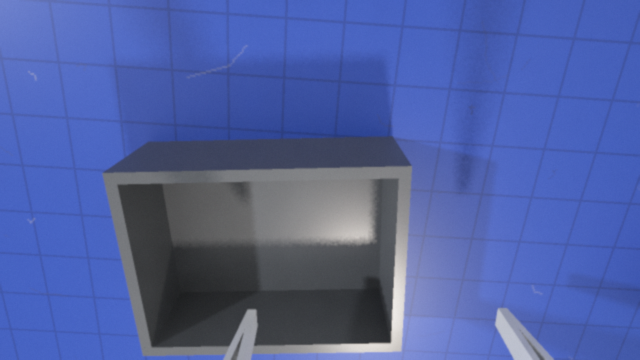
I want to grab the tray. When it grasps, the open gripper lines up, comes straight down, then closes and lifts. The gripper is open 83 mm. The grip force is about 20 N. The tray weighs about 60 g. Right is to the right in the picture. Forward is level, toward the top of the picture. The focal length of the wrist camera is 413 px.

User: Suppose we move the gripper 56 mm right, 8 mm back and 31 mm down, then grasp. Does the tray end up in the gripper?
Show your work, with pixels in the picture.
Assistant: Open fingertips: (401, 284) and (597, 283)
Their height above the table: 12 mm
Way in: a finger hits the tray at (402, 333).
Answer: No

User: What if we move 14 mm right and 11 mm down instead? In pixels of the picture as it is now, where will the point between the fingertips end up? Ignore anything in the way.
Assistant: (409, 297)

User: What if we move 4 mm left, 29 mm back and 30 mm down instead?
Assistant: (355, 326)

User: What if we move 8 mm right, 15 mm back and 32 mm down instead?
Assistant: (384, 297)
